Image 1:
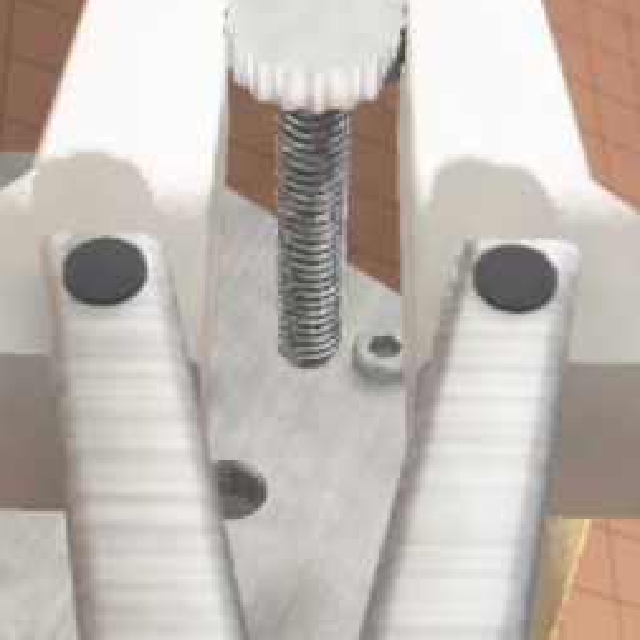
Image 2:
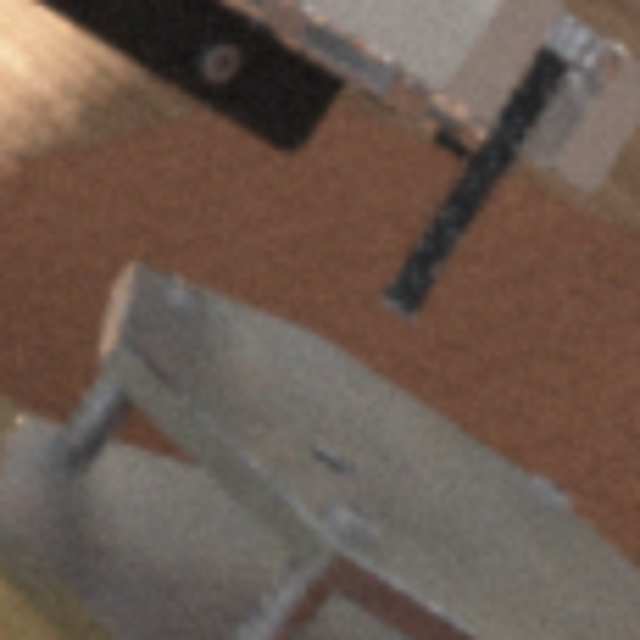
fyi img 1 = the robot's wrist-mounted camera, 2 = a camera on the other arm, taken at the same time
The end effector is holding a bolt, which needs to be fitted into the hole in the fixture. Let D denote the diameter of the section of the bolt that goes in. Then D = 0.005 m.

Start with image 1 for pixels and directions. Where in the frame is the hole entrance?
[227, 489]

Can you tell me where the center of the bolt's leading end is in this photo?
[309, 347]

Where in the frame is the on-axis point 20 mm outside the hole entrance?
[236, 307]

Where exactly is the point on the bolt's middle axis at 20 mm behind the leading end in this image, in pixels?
[312, 160]

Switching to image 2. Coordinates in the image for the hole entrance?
[333, 461]

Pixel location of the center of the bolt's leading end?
[395, 310]

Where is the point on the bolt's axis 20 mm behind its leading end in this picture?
[504, 139]

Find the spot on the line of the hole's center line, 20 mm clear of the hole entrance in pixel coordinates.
[450, 302]

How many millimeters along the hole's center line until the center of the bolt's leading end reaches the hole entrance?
16.8 mm

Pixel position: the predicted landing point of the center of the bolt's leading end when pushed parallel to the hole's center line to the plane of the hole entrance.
[296, 445]

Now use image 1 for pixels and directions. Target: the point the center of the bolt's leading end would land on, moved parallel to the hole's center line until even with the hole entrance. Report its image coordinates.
[296, 497]

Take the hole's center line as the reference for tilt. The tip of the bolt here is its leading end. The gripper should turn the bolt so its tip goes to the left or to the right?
So the tip goes to the left.

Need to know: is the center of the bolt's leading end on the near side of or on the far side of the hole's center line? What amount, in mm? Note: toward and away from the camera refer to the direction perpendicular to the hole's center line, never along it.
near side, 0.5 mm

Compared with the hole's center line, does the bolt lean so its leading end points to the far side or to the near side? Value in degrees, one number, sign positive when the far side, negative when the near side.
7

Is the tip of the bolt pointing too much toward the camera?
No

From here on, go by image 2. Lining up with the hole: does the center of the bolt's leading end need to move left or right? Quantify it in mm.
right, 3.9 mm
